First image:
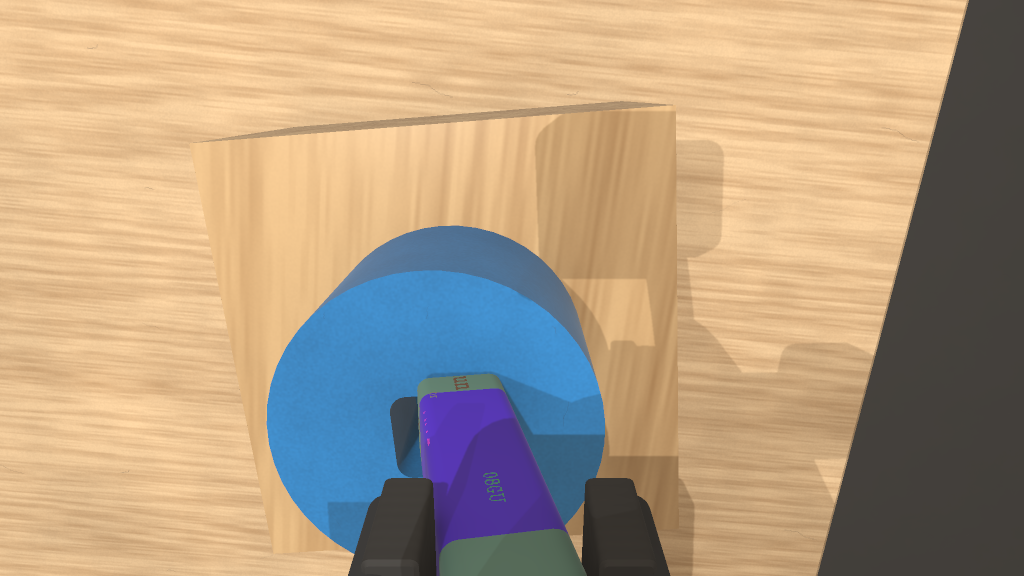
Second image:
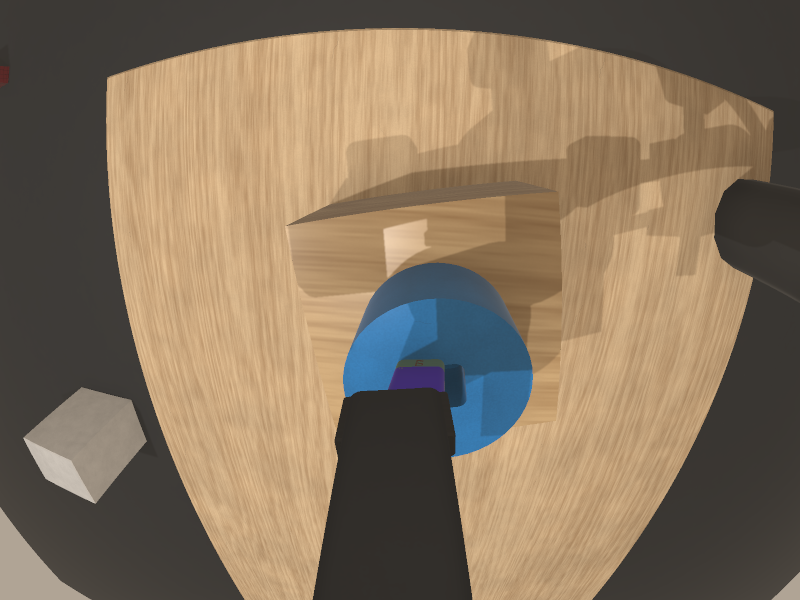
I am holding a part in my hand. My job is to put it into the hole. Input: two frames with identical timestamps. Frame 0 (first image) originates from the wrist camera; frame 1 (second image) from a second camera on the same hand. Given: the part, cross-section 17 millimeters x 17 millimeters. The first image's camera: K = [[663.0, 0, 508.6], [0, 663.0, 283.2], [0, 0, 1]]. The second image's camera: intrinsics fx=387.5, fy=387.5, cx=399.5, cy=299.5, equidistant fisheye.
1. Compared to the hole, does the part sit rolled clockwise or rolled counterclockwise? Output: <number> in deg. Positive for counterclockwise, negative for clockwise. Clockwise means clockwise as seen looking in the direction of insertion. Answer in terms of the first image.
-4.4
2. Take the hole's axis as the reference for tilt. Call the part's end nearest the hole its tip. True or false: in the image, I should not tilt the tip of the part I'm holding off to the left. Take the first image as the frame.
True
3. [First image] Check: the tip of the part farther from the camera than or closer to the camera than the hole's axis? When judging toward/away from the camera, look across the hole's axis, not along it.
Closer
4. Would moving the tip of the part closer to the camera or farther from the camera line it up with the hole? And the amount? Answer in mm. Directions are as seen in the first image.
Farther, 8 mm
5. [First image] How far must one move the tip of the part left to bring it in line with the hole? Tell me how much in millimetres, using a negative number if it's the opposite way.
4
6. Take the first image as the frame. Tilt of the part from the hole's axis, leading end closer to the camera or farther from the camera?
Farther
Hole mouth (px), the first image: [438, 436]
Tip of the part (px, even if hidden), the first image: [459, 413]
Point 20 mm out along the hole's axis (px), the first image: [426, 490]
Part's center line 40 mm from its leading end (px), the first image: [490, 529]
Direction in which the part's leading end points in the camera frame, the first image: [-0.18, -0.24, 0.95]
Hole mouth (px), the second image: [440, 387]
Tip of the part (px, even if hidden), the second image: [421, 381]
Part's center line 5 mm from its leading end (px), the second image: [420, 386]
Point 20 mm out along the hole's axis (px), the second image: [441, 420]
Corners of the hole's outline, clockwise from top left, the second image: [411, 368], [463, 362], [467, 405], [417, 410]
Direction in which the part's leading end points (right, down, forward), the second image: [0.11, -0.17, 0.98]
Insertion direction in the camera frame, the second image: [0.07, -0.35, 0.93]
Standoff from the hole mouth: 3 mm
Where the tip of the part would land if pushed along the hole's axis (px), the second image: [421, 377]
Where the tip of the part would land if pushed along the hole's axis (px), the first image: [460, 407]
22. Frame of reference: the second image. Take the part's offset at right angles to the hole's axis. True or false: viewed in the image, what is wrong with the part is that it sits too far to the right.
False
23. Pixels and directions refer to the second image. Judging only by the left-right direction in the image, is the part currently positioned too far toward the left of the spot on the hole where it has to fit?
Yes
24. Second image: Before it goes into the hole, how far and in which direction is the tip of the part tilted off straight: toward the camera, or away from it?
10.8° away from the camera
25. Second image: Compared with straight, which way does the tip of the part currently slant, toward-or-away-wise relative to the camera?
Away from the camera
